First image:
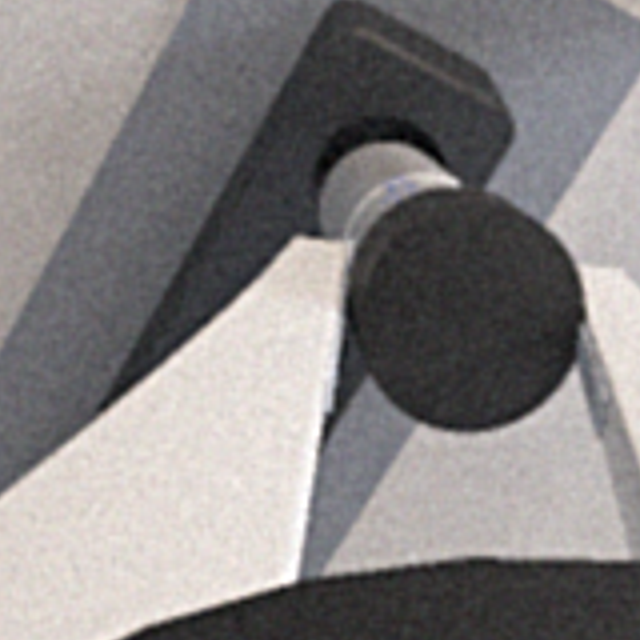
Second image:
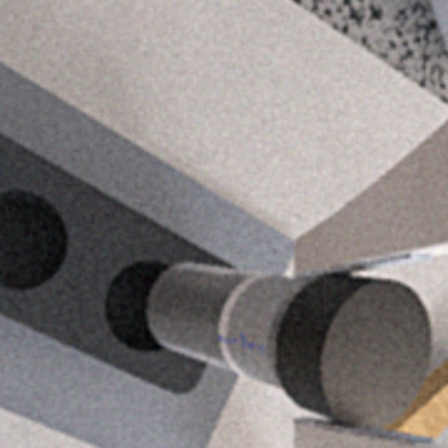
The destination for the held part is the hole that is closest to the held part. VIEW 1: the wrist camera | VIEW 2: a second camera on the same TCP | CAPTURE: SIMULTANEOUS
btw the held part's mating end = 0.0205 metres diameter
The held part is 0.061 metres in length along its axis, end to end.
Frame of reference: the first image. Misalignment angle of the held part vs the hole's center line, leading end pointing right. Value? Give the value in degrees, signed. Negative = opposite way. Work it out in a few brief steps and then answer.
Leading end at [383, 206]
50 mm back along its center line: [453, 292]
If it were straight, that would be at [403, 364]
The difference has a component of 57.8 px right
At about 8.74 px/mm, that's 57.8 / 8.74 = 6.6 mm
Its tail end leans asin(6.6 / 50) = 8° that way, so its leading end points left
=> -8
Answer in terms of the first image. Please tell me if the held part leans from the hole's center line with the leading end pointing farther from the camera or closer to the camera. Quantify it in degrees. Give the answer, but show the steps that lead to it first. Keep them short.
Leading end at [383, 206]
50 mm back along its center line: [453, 292]
If it were straight, that would be at [403, 364]
The difference has a component of 60.0 px closer to the camera
At about 7.95 px/mm, that's 60.0 / 7.95 = 7.5 mm
Its tail end leans asin(7.5 / 50) = 9° that way, so its leading end points farther from the camera
=> Farther, 9°
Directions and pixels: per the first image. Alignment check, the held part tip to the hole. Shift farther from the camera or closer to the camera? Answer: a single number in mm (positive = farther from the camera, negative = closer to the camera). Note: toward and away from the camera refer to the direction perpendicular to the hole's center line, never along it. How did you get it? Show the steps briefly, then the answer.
The first image: leading end at [383, 206], hole at [380, 179]
The second image: leading end at [184, 307], hole at [149, 306]
Let g be the gap along the axis, d the offset away from the first image's camera, and s the offset to the right in the first image
s ≈ 0.0 mm
In the first image it looks 4.3 mm out along the axis: 0.34 g + 0.94 d = 4.3
In the second image it looks 8.1 mm out along the axis: 0.32 g - 0.91 d + 0.26 s = 8.1
Solving: g = 18.9 mm, d = -2.3 mm
=> 2.3
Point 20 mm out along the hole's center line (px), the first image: [385, 222]
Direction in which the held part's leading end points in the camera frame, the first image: [-0.17, -0.09, 0.98]
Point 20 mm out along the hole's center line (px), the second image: [176, 309]
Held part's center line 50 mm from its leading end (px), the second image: [333, 344]
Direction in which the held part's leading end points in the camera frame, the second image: [-0.53, -0.18, 0.83]
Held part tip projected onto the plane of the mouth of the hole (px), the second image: [157, 304]
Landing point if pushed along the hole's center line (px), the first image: [378, 167]
